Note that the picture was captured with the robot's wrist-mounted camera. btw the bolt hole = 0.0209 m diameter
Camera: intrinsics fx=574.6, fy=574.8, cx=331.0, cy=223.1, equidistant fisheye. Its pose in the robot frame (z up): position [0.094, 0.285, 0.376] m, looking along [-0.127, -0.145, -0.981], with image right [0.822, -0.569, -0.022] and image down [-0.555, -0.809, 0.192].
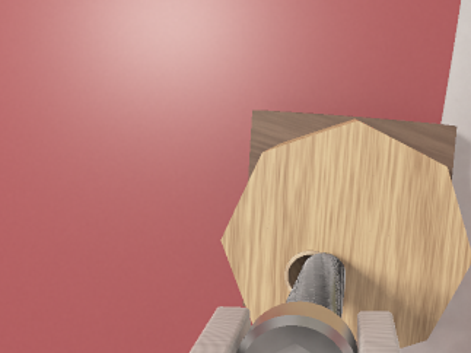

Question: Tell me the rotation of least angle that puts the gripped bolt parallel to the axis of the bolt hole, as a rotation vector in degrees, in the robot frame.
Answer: [4, -1, 0]

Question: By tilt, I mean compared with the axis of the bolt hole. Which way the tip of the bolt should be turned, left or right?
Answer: It should be turned to the left.

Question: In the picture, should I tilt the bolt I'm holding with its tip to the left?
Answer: Yes

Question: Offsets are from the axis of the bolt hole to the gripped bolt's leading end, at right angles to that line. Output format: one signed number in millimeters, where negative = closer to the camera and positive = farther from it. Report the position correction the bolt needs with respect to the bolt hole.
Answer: 3.5

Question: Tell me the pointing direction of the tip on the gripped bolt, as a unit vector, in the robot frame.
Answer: [-0.02, -0.07, -1.00]

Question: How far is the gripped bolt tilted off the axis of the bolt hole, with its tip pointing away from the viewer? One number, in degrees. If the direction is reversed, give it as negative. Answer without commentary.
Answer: 4

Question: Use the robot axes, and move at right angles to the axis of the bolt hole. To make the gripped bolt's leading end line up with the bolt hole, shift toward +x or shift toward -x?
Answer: -x

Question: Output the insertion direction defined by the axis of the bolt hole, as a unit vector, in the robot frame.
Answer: [0.00, 0.00, -1.00]

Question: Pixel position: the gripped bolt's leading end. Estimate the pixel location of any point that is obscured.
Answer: x=323, y=273

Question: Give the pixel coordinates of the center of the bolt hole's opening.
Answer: x=310, y=276

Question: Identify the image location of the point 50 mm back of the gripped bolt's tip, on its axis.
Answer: x=315, y=302

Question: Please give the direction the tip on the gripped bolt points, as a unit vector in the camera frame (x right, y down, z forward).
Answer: [0.05, -0.13, 0.99]

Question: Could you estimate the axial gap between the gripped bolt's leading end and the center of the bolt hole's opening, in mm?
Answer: 3.0 mm

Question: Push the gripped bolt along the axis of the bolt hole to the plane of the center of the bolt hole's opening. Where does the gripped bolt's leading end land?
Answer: x=324, y=271

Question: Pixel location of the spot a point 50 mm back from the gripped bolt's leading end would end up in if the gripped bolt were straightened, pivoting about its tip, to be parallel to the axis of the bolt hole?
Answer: x=319, y=311

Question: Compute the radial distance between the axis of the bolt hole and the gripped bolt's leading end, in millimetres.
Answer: 6.7 mm
